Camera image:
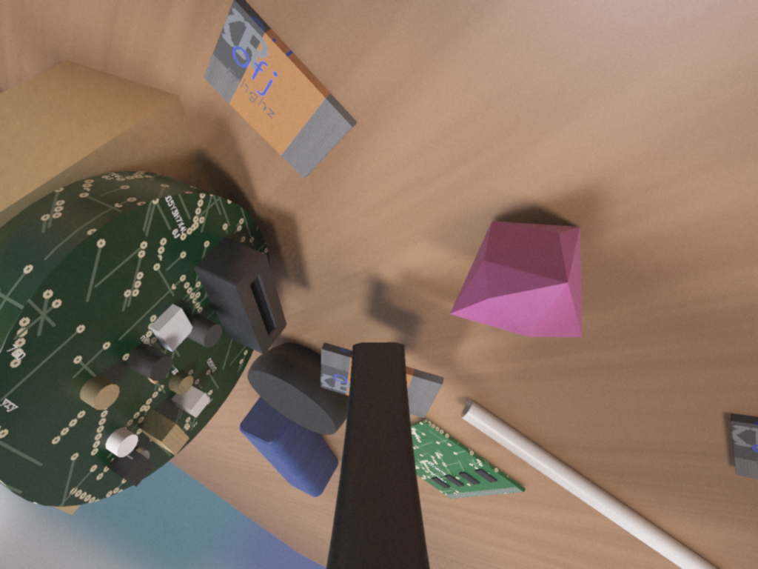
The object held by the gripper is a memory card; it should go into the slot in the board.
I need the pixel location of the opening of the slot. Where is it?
(264,308)
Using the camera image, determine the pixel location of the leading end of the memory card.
(322,366)
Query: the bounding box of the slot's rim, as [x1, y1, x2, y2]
[251, 276, 276, 336]
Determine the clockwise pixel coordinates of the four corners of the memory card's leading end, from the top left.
(323,342), (322,380), (320,387), (321,348)
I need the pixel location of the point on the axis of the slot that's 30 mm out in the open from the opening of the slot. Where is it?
(354,350)
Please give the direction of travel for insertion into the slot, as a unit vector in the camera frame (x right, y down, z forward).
[-0.88, -0.36, 0.30]
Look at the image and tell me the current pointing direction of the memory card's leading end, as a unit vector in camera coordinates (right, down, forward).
[-0.96, -0.27, 0.07]
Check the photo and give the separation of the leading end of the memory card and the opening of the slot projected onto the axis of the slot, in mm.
22.6 mm
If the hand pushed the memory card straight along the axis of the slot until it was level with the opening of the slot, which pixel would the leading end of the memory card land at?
(256,334)
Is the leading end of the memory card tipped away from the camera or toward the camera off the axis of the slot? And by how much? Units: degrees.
Toward, 12 deg
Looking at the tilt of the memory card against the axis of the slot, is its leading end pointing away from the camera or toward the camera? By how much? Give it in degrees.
Toward, 12 deg
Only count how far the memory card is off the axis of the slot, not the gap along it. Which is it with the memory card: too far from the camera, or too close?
Too far from the camera, 3.0 mm.
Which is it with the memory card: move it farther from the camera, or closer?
Move it closer to the camera, 3.0 mm.
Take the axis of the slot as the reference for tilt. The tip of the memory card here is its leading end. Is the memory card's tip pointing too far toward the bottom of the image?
Yes
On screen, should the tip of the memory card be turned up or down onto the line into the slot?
up
